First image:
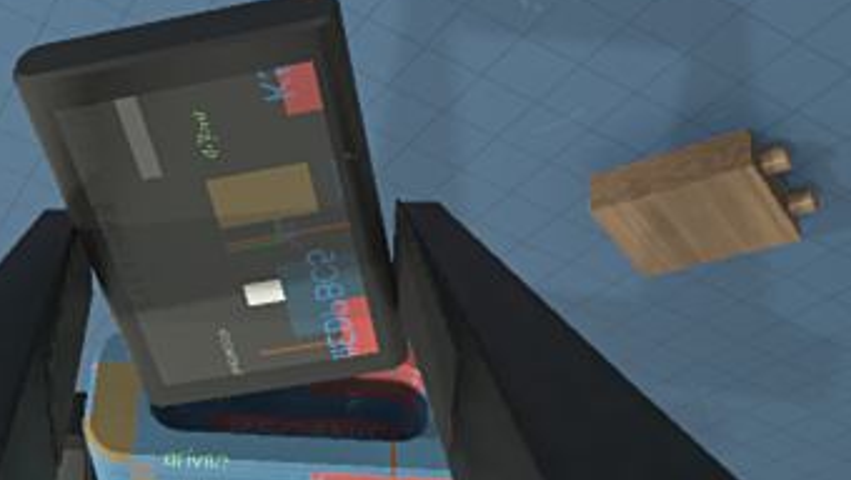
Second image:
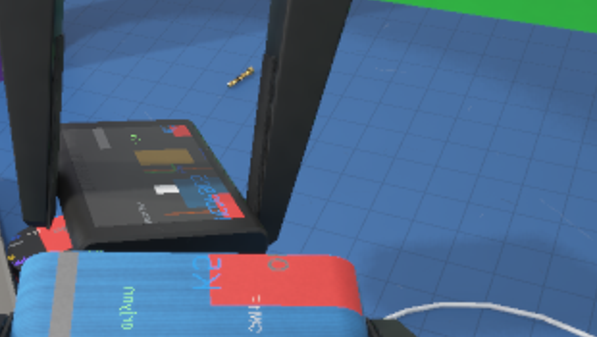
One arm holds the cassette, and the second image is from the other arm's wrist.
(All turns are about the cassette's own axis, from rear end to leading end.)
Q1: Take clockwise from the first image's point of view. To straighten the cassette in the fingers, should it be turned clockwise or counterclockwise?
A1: counterclockwise
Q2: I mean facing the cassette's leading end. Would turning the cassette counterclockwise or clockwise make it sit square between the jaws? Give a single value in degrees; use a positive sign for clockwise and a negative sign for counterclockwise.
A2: 2
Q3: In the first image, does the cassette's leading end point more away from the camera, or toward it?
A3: away
